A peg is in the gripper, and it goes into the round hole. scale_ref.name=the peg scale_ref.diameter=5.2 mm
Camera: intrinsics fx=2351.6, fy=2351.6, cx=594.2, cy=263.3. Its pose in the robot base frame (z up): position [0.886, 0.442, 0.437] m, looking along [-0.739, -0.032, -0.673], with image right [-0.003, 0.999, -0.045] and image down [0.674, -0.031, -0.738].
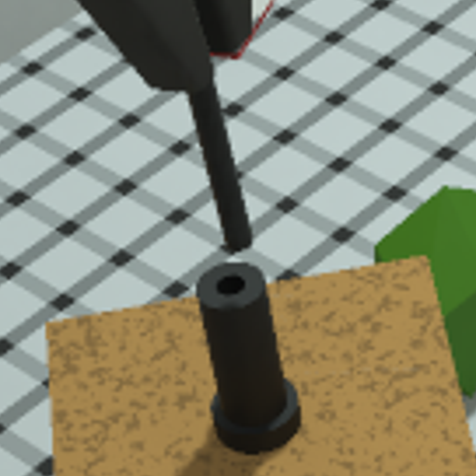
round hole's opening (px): (230, 285)
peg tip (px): (239, 241)
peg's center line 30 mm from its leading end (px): (207, 114)
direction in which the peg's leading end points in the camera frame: [0.08, 0.72, 0.69]
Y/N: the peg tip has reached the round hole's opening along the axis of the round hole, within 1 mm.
no
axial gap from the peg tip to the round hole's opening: 11.8 mm
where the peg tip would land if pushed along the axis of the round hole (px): (249, 289)
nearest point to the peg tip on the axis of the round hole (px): (220, 237)
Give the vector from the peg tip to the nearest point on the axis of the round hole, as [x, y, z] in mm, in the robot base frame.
[-1.4, -3.6, 0.0]
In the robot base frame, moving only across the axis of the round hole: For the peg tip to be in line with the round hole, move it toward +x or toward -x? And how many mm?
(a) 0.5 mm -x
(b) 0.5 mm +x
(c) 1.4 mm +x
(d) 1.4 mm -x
d
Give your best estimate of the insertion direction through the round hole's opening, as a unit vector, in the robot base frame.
[0.00, 0.00, -1.00]
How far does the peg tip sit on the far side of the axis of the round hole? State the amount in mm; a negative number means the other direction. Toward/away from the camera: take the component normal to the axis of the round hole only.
-2.2
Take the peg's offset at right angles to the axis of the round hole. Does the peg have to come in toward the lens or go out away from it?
out
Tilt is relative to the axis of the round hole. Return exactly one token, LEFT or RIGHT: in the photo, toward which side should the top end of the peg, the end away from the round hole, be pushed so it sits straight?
RIGHT
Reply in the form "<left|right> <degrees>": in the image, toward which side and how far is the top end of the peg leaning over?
left 2.3
